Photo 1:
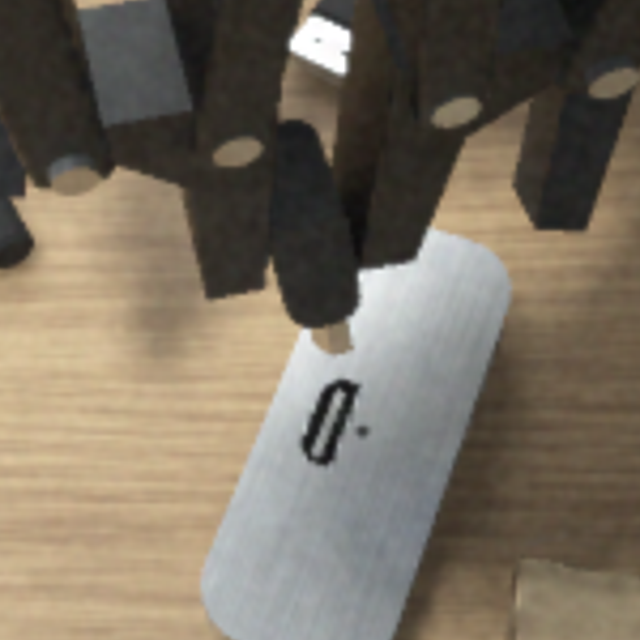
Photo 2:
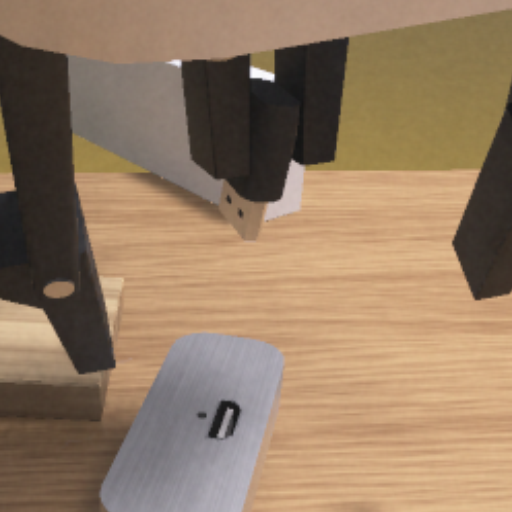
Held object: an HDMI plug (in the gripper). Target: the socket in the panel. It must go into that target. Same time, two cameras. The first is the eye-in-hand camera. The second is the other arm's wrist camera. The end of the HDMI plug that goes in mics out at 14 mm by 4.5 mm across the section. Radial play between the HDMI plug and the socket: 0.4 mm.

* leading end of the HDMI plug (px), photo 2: (240, 225)
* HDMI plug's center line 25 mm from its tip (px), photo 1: (296, 191)
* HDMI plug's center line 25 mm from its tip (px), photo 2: (266, 107)

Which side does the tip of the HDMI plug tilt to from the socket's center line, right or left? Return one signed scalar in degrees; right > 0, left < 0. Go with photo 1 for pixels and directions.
+6.7

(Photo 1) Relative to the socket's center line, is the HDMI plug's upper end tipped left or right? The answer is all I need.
left

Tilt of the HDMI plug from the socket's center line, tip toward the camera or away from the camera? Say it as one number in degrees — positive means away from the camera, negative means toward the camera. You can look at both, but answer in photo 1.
-3.1

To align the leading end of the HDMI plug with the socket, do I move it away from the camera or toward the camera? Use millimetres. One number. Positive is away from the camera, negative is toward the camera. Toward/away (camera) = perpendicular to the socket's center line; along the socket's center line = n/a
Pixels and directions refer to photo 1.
+5

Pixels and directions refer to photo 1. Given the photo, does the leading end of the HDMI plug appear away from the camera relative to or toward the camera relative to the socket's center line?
toward
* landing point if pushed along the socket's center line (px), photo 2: (227, 406)
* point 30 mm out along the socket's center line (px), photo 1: (329, 328)

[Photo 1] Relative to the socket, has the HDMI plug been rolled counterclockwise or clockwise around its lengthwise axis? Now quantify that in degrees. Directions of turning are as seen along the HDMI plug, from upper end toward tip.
counterclockwise, 34.1°
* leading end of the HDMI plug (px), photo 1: (322, 309)
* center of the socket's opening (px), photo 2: (225, 420)
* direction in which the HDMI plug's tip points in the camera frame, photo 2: [-0.16, 0.84, 0.53]
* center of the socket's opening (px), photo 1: (328, 420)
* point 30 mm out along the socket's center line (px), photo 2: (234, 302)
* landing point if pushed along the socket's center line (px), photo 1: (321, 452)
